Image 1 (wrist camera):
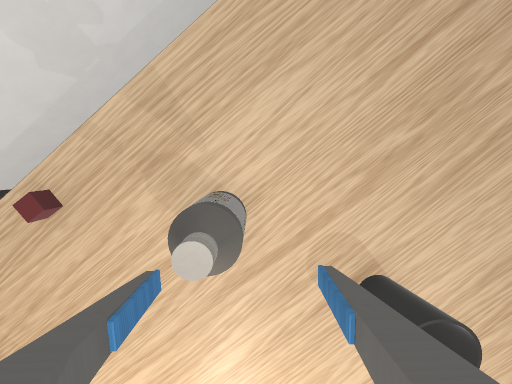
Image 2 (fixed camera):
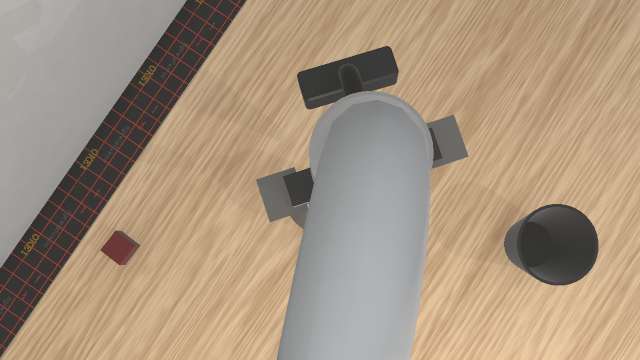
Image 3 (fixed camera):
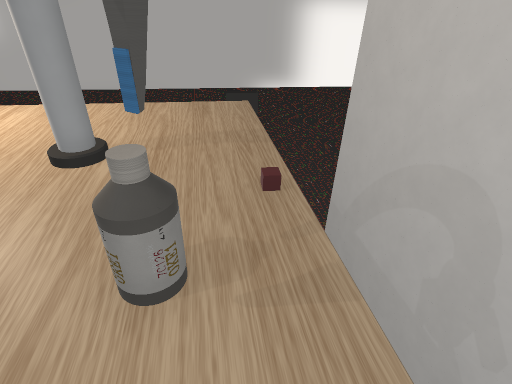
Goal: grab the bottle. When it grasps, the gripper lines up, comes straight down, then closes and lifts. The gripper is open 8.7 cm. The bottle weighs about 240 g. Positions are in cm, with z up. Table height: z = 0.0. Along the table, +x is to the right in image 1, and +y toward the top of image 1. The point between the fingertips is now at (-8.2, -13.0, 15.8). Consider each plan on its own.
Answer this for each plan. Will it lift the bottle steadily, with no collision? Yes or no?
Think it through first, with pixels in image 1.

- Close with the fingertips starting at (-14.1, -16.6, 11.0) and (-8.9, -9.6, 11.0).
Open fingertips: (168, 290) and (233, 202)
Their height above the table: 11.0 cm
Way in: clear.
The fingers overlap it by 2.2 cm from their tips.
Width at the pads: 2.9 cm
Once gripped, the pads press on it about 20° from head-on.
Weight: about 240 g
Center of mass: (213, 228), 0.1 cm horizontally from the middle of where it's gripped
The pads can hold that.
Answer: Yes

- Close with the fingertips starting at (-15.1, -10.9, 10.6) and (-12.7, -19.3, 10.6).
Open fingertips: (154, 218) and (189, 318)
Their height above the table: 10.6 cm
Way in: clear.
Between the pads: nothing. They close 0.3 cm to the side of it.
Answer: No

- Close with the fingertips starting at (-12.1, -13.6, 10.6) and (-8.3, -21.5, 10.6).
Open fingertips: (194, 252) and (243, 342)
Their height above the table: 10.6 cm
Way in: a finger hits the bottle at (176, 270).
Answer: No

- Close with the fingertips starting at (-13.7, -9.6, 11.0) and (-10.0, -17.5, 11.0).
Open fingertips: (168, 203) and (221, 300)
Their height above the table: 11.0 cm
Way in: clear.
The fingers overlap it by 2.2 cm from their tips.
Width at the pads: 2.8 cm
Once gripped, the pads press on it head-on.
Weight: about 240 g
Center of mass: (213, 228), 0.4 cm horizontally from the middle of where it's gripped
The pads can hold that.
Answer: Yes

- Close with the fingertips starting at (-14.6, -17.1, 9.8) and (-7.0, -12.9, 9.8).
Open fingertips: (168, 287) and (258, 240)
Their height above the table: 9.8 cm
Way in: clear.
The fingers overlap it by 3.4 cm from their tips.
They meet a corner or a slope.
That's too steep for friction to hold.
Answer: No
